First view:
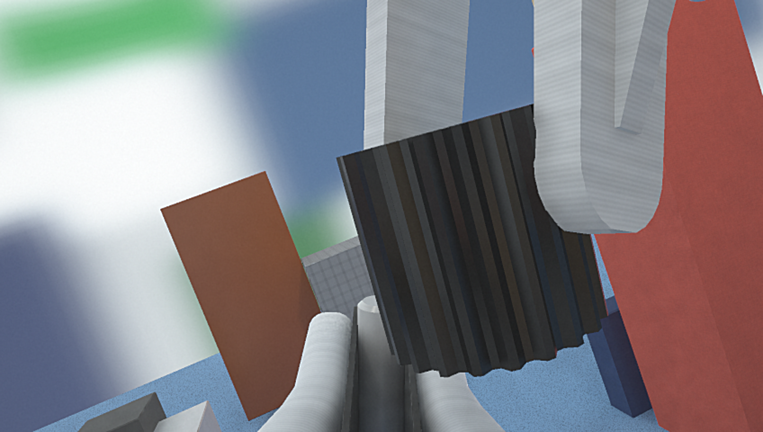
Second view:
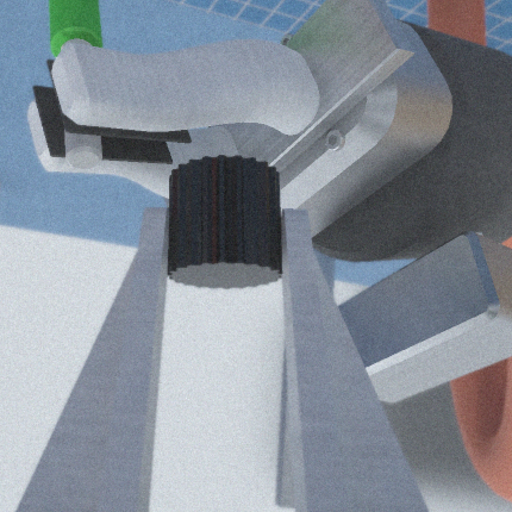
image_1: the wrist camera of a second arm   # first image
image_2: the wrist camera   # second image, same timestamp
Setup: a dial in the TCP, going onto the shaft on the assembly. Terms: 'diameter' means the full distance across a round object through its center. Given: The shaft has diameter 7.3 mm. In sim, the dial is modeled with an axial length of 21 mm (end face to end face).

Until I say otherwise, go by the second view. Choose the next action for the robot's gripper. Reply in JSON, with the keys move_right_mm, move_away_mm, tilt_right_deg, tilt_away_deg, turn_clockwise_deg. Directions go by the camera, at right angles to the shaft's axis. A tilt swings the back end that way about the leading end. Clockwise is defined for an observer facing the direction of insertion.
{"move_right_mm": -27.3, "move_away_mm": -4.4, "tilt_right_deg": 9, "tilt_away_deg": -13, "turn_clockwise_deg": 0}
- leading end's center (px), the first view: (493, 323)
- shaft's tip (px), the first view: (381, 300)
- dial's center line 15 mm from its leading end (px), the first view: (458, 183)
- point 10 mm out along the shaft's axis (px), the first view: (381, 236)
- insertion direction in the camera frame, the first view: [0.00, 0.99, 0.14]
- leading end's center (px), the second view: (224, 177)
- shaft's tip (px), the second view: (84, 160)
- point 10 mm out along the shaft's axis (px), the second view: (87, 202)
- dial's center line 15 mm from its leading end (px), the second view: (224, 248)
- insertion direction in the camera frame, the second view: [-0.13, -0.85, 0.51]
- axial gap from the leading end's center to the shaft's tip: 5 mm
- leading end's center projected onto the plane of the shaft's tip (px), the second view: (219, 155)
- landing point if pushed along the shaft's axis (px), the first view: (492, 373)
